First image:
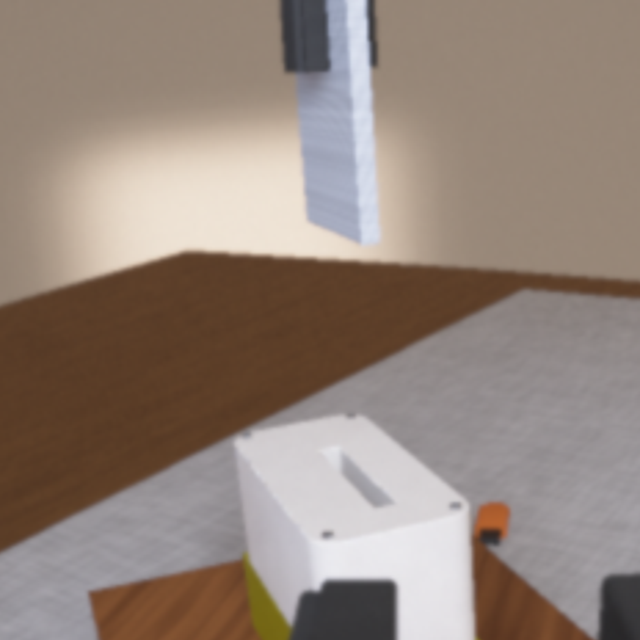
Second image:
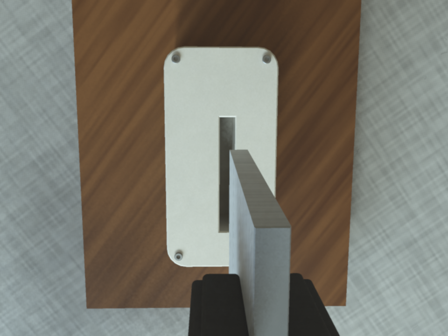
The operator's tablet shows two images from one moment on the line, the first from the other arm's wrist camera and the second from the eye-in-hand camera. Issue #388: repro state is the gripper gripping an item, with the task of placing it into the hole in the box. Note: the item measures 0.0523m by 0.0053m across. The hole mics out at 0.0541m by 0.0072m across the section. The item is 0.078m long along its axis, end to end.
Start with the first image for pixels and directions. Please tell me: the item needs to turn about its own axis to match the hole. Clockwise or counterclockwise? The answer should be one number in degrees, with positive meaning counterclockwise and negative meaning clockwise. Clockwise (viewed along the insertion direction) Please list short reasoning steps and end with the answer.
Across its leading end, its midline runs from (331, 233) to (348, 230)
Matched to the hole, that would run from (331, 233) to (348, 230)
So it's rolled about 0°
Answer: 0
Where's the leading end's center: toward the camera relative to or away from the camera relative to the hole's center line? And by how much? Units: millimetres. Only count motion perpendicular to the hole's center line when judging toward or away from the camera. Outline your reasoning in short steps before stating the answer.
Leading end at (340, 231), hole at (356, 475)
Gap along the axis ≈ 80.2 mm
Pushed straight in, it lands at (359, 477)
Its miss has a component of 2.9 px toward the camera
Scale that way ≈ 1.19 px/mm
Offset = 2.9 / 1.19 = 2.4 mm
Answer: Toward, 2.4 mm
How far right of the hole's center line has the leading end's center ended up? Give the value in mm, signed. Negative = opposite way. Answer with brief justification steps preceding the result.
Leading end at (340, 231), hole at (356, 475)
Gap along the axis ≈ 80.2 mm
Pushed straight in, it lands at (359, 477)
Its miss has a component of 2.8 px right
Scale that way ≈ 3.08 px/mm
Offset = 2.8 / 3.08 = 0.9 mm
Answer: 0.9
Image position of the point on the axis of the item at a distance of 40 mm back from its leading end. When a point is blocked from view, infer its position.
(331, 99)
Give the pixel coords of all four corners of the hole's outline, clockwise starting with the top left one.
(319, 450), (339, 446), (397, 502), (375, 507)
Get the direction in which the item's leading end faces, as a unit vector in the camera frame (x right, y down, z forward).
[0.05, 0.96, 0.28]
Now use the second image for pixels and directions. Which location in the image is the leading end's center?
(237, 234)
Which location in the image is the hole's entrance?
(227, 175)
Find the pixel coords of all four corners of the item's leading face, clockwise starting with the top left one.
(229, 149), (247, 149), (245, 313), (228, 314)
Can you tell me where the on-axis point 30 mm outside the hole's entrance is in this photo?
(230, 189)
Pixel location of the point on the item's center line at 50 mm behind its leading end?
(252, 309)
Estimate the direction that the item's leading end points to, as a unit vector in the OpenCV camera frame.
[-0.03, -0.18, 0.98]
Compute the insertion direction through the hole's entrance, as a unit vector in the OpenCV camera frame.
[-0.03, -0.18, 0.98]
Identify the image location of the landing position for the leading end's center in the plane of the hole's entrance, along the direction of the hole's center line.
(227, 181)
